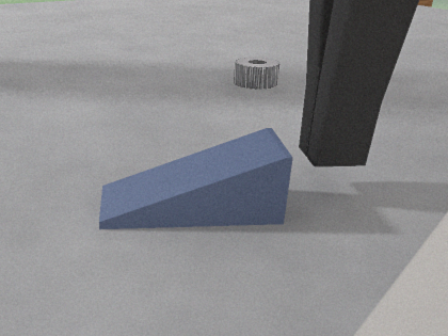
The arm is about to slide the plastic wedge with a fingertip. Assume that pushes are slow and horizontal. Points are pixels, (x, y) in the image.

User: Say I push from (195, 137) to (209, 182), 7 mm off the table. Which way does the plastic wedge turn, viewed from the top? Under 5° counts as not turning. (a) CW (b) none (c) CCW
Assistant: b
